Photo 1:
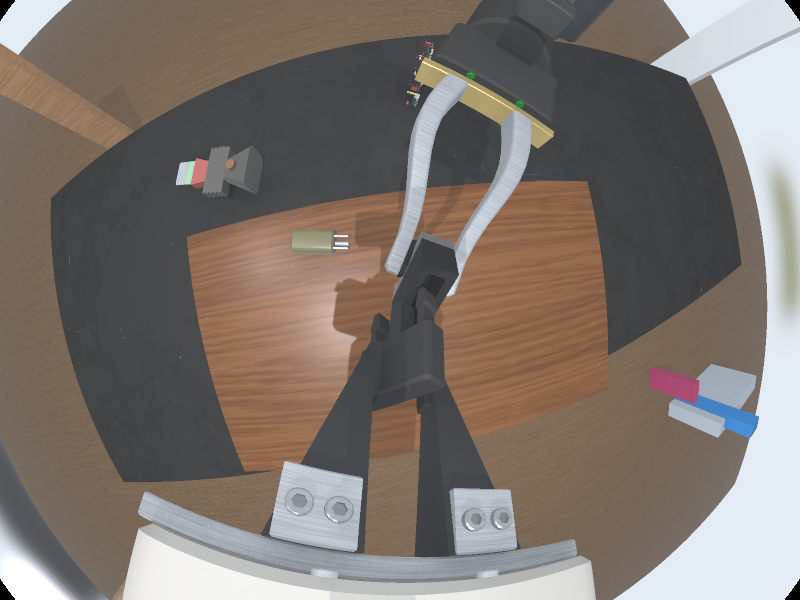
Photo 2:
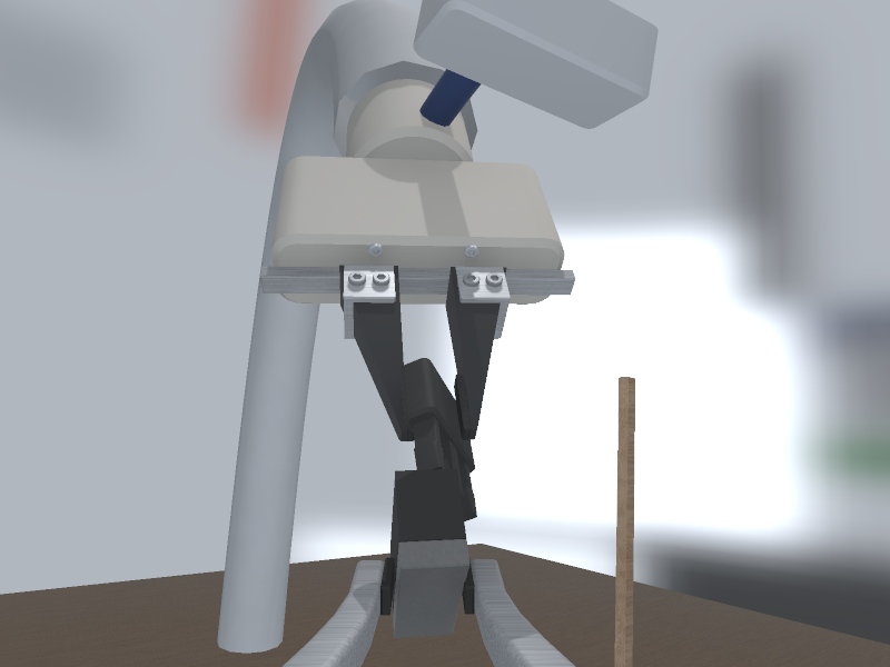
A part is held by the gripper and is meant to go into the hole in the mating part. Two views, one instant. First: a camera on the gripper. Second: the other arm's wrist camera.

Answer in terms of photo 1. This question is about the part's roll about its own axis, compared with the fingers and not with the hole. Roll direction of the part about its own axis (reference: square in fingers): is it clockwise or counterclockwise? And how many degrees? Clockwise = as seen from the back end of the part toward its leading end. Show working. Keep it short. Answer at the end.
Across its leading end, its midline runs from [379, 319] to [429, 291]
Square in the fingers, that would run from [392, 326] to [415, 284]
So it's rolled about 28° clockwise
Answer: 28 deg clockwise
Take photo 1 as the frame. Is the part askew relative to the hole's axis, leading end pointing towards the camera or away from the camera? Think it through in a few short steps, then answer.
If it were straight, the part would be seen about 43° from end-on
It's seen about 46° from end-on
Its back end leans 46 - 43 = 3° away from the camera, so its leading end points towards the camera
Answer: towards
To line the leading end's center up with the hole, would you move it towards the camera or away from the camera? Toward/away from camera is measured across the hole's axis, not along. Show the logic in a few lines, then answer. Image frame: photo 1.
Photo 1: leading end at [403, 306], hole at [422, 303]
Photo 2: leading end at [448, 496], hole at [421, 511]
Let g be the gap along the axis, d the offset away from photo 1's camera, and s the offset to the right in photo 1
s ≈ -7.4 mm
In photo 1 it looks 1.2 mm out along the axis: 0.67 g + 0.74 d + 0.03 s = 1.2
In photo 2 it looks 2.9 mm out along the axis: 0.86 g - 0.45 d + 0.24 s = 2.9
Solving: g = 4.4 mm, d = -2.0 mm
Answer: away
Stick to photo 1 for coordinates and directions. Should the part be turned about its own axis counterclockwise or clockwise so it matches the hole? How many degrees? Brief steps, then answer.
Across its leading end, its midline runs from [379, 319] to [429, 291]
Matched to the hole, that would run from [392, 326] to [415, 284]
So it's rolled about 28° clockwise
Answer: 28 deg counterclockwise
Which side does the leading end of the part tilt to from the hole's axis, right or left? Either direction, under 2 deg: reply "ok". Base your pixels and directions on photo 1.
ok
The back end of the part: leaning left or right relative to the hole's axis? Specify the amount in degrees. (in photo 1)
1 deg left
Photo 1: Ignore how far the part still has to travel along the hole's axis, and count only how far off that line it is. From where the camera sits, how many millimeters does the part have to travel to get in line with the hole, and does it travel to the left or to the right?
7.4 mm, to the right
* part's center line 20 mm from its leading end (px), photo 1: [399, 348]
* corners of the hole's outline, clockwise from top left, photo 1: [428, 273], [446, 279], [416, 328], [400, 324]
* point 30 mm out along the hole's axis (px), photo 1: [422, 363]
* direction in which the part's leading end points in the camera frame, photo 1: [0.07, -0.71, 0.70]
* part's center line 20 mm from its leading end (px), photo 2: [440, 439]
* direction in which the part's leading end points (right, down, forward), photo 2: [0.11, 0.63, -0.77]
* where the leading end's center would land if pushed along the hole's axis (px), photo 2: [450, 511]
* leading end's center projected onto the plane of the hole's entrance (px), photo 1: [403, 299]
